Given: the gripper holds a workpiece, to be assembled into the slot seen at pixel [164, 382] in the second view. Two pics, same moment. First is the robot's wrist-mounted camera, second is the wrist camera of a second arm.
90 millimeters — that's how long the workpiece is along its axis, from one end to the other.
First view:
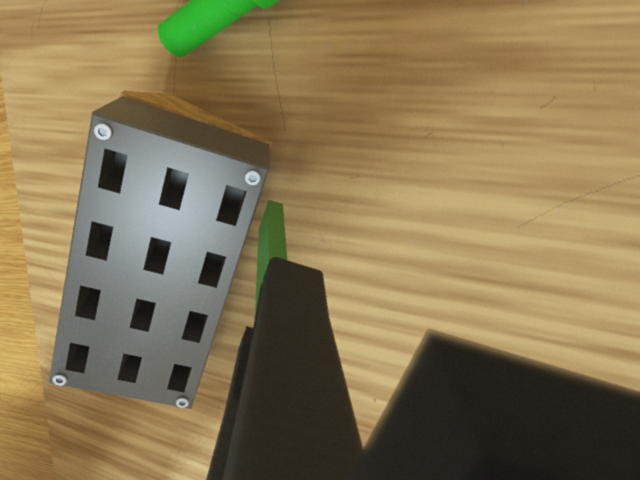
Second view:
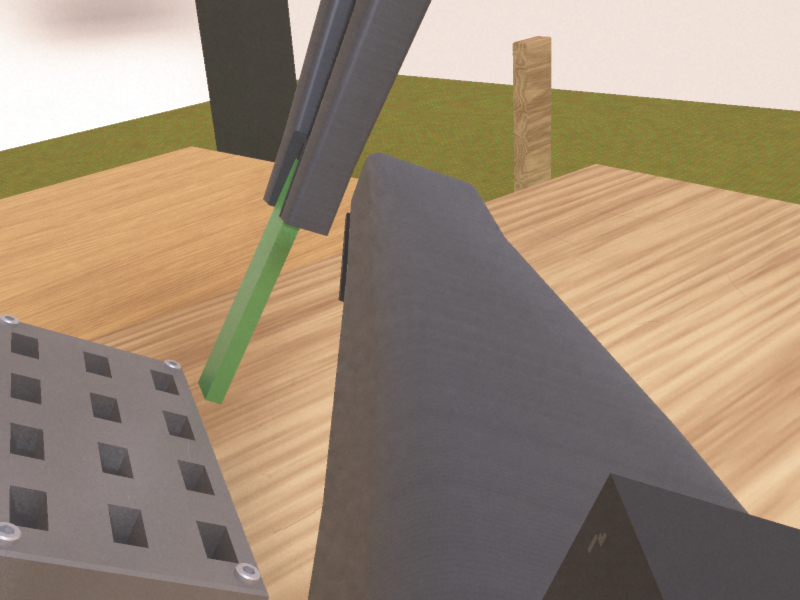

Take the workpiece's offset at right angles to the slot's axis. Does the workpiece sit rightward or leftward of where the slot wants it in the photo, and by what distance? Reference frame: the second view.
Rightward, 16.1 mm
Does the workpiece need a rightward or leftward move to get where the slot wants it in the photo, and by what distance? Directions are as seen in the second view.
Leftward, 16.1 mm
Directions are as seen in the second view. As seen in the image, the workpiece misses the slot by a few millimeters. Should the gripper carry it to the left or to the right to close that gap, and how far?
To the left, 16.1 mm
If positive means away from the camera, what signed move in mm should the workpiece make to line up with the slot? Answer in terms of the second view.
-5.8 mm
